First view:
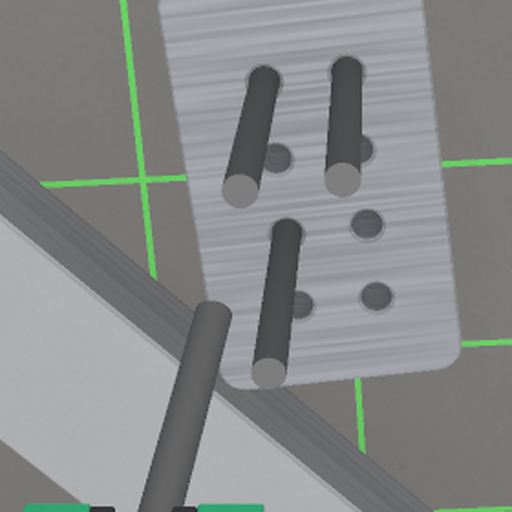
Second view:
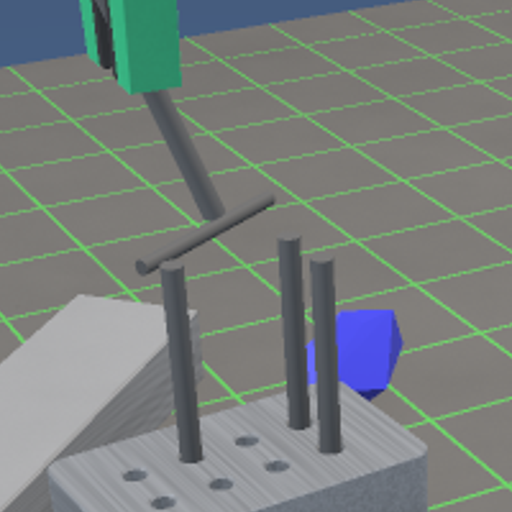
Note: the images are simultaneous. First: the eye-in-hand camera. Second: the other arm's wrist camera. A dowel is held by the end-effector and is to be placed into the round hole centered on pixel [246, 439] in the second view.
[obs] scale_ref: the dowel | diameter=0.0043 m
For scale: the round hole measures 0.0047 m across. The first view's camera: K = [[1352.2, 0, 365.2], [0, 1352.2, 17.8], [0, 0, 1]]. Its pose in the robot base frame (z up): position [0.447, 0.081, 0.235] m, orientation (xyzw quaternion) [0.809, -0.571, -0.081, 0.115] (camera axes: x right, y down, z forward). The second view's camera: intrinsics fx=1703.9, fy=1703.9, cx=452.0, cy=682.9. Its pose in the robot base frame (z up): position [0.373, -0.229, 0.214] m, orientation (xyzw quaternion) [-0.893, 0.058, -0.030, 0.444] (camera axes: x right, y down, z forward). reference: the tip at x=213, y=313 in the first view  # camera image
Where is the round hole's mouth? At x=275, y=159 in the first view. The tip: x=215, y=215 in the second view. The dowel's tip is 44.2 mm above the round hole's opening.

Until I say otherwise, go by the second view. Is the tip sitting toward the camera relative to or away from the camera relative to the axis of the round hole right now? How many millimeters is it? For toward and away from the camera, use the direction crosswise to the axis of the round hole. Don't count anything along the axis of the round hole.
away, 3.8 mm
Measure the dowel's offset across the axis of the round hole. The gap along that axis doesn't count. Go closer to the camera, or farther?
Closer.
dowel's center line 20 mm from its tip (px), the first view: x=173, y=460
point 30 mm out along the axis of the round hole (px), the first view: x=260, y=250
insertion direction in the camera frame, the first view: [0.00, -0.28, 0.96]
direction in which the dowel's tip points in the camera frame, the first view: [0.11, -0.58, 0.81]
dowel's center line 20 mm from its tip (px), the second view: x=165, y=114
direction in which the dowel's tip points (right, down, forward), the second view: [0.35, 0.72, 0.60]
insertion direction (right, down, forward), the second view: [0.00, 0.80, 0.60]
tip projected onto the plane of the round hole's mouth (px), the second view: x=233, y=431
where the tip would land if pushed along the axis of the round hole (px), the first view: x=246, y=166
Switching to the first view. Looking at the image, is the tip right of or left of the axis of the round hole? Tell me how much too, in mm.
left, 4.0 mm
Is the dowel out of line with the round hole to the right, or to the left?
left
